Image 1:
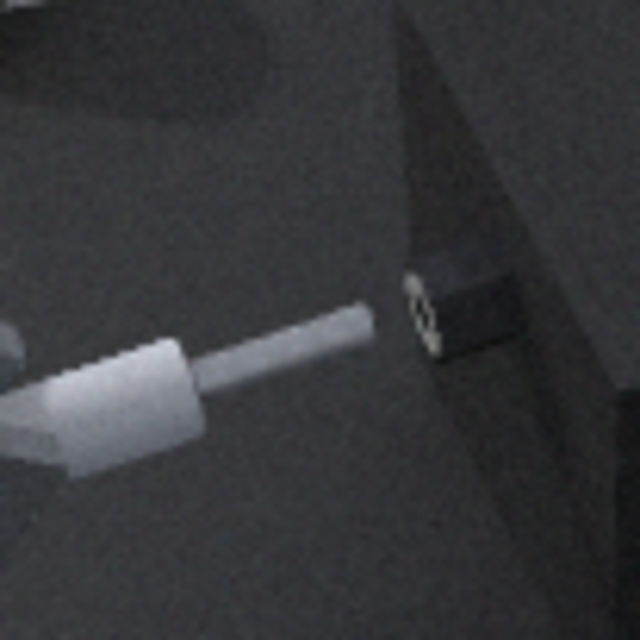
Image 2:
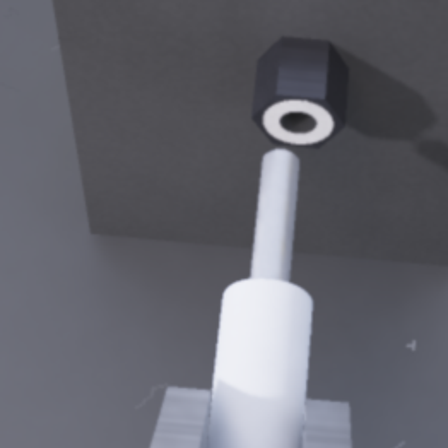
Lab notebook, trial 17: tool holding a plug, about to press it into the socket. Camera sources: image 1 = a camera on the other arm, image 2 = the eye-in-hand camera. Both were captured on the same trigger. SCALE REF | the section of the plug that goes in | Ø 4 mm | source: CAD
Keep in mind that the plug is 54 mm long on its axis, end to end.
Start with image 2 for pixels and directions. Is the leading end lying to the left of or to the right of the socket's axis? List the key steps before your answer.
Leading end at (281, 156), socket at (298, 122)
Gap along the axis ≈ 4.2 mm
Pushed straight in, it lands at (284, 126)
Its miss has a component of 13.2 px to the left
Scale that way ≈ 9.0 px/mm
Offset = 13.2 / 9.0 = 1.5 mm
Answer: left
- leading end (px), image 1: (375, 322)
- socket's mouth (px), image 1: (423, 313)
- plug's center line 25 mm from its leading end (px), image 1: (115, 411)
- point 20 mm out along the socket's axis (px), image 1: (216, 382)
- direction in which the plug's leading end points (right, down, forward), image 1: [0.92, -0.34, 0.18]
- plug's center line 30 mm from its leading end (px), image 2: (257, 408)
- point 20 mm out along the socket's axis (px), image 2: (284, 278)
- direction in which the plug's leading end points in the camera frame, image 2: [0.07, -0.86, 0.50]
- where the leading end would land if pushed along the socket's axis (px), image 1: (417, 308)
